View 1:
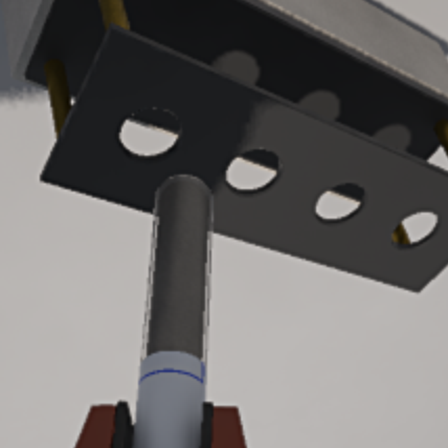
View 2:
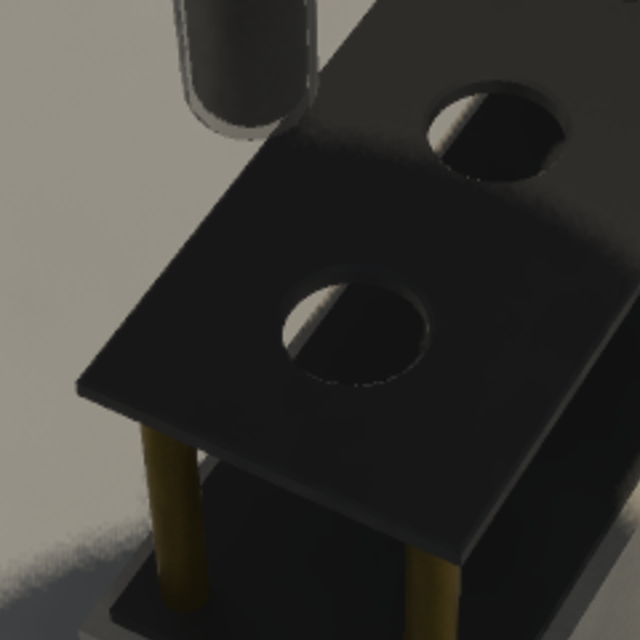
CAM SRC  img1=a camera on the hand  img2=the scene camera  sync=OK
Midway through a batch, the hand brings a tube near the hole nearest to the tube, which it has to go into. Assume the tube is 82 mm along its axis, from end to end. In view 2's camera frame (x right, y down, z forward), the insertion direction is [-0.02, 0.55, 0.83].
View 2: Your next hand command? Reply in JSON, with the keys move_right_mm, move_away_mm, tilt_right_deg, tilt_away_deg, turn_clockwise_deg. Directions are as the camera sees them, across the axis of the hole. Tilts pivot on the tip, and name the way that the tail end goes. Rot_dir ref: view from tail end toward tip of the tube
{"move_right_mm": 8.2, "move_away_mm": -2.4, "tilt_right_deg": 0, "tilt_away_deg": 14, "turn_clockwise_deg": 0}
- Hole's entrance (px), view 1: (151, 136)
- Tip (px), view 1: (184, 195)
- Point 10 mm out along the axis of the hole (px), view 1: (159, 168)
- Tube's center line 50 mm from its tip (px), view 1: (170, 420)
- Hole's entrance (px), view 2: (355, 323)
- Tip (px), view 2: (250, 87)
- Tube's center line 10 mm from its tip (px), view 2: (246, 20)
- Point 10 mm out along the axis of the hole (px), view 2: (354, 249)
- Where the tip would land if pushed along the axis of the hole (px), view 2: (263, 306)
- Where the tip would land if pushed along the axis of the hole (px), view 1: (159, 102)
